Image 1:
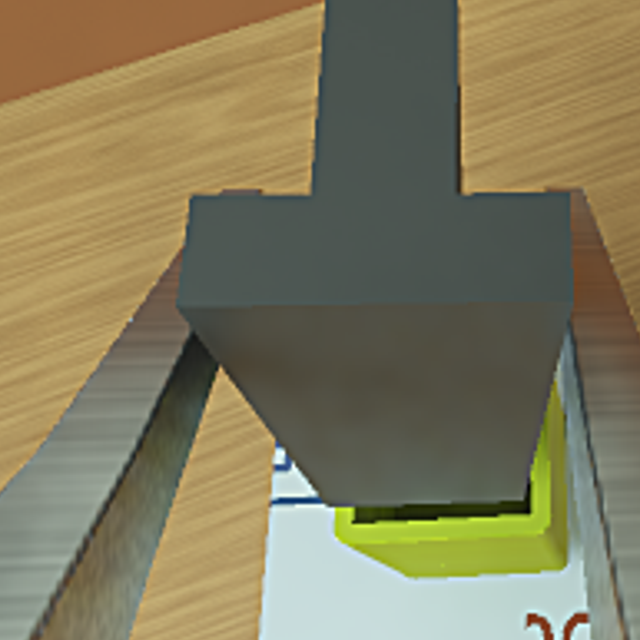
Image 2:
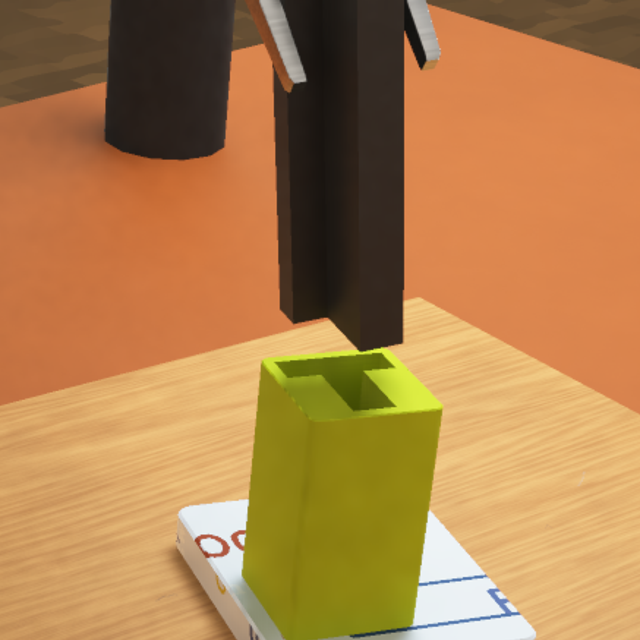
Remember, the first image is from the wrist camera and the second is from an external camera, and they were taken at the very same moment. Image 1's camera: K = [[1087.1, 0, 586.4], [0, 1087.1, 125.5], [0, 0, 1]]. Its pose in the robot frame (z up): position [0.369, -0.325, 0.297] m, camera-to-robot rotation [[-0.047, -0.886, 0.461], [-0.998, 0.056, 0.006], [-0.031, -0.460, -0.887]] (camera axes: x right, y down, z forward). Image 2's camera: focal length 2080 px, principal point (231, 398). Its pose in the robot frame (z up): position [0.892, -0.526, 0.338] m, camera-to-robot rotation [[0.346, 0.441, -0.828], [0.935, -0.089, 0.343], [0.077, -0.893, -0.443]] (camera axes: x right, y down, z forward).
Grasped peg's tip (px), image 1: (428, 406)
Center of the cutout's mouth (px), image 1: (443, 428)
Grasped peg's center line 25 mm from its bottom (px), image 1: (422, 368)
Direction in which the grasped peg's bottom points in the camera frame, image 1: [-0.09, 0.47, 0.88]
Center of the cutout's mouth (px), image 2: (351, 382)
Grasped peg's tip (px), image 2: (357, 322)
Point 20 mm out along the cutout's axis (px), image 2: (358, 318)
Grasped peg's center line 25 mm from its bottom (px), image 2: (356, 240)
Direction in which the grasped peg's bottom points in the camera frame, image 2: [0.04, 0.87, 0.48]
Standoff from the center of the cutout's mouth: 0.0186 m
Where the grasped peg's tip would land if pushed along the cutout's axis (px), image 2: (350, 382)
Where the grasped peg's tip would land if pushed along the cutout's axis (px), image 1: (443, 428)
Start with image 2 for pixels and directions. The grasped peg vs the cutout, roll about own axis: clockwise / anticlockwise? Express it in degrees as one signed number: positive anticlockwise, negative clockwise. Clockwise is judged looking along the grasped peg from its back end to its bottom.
0
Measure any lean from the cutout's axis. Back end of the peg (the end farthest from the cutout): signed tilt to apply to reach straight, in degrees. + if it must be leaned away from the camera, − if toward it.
3°
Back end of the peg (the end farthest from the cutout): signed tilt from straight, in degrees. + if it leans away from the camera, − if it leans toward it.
-3°
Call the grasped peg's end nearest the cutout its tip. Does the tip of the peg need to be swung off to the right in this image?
No.
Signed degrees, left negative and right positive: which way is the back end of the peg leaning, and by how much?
-6°
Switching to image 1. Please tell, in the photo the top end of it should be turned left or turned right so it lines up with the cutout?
left
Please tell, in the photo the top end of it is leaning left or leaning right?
right
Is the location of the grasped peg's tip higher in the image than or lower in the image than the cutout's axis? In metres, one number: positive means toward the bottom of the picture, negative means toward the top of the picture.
0.0001
